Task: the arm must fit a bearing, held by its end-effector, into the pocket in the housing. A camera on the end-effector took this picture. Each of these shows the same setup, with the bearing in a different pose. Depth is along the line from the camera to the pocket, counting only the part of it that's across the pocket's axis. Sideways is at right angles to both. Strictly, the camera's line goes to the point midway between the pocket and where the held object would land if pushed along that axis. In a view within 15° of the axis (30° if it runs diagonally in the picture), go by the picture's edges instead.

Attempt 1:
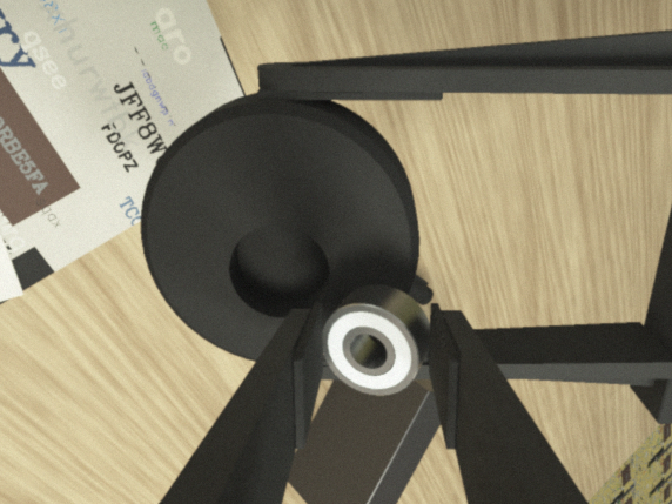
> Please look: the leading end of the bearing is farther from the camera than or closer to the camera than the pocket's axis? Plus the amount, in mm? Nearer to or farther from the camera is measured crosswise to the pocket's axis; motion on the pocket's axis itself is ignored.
farther, 8 mm

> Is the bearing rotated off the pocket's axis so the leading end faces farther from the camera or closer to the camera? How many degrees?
closer, 5.6°

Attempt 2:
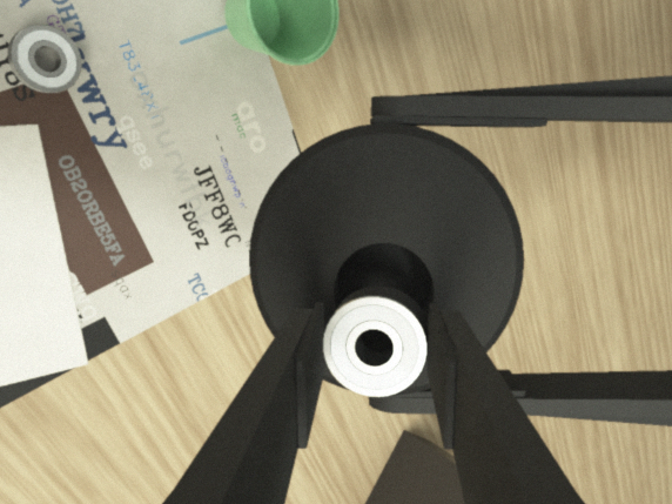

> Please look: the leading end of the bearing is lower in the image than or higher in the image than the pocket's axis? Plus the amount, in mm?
lower, 10 mm

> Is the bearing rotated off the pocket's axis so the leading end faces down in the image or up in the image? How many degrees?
up, 0.5°

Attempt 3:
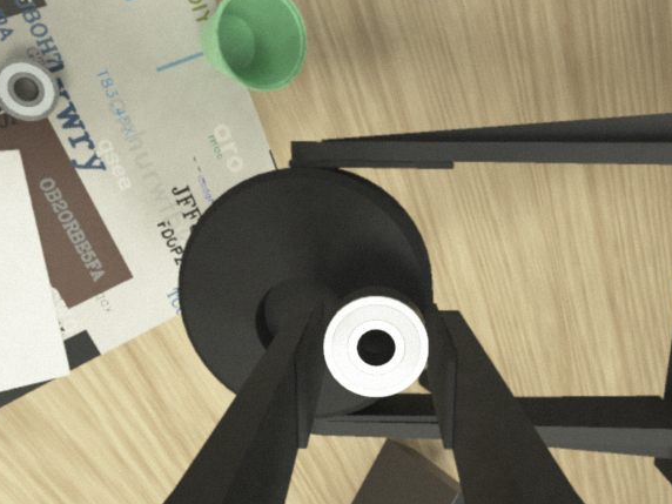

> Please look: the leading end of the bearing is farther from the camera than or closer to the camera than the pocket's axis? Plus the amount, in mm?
closer, 9 mm

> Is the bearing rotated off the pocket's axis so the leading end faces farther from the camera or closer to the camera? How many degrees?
farther, 2.0°
